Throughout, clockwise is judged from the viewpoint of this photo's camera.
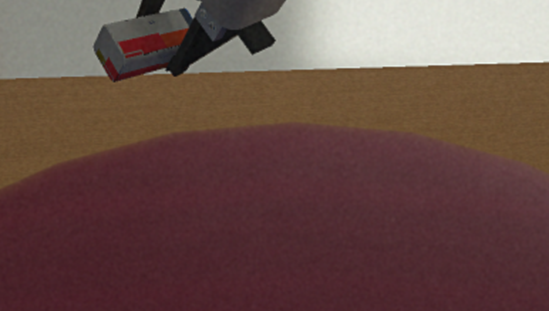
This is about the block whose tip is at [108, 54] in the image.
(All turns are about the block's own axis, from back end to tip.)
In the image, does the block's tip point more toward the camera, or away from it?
Toward
